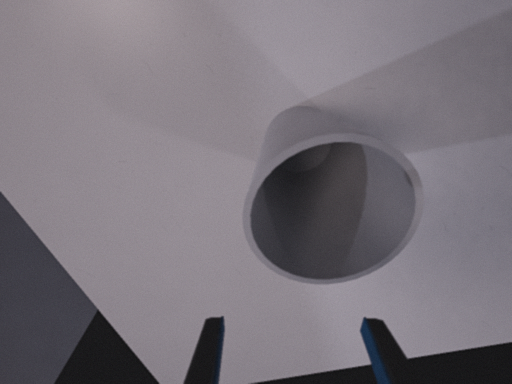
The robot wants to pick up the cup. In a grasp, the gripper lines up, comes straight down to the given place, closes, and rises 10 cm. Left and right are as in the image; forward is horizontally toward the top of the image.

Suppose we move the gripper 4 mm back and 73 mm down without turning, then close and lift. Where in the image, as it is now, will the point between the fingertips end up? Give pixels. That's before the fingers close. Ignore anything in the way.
(278, 209)

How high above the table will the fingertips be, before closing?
86 mm

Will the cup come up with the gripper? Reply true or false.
true

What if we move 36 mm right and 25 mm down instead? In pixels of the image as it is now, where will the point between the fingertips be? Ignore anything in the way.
(380, 266)

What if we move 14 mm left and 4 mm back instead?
(248, 331)
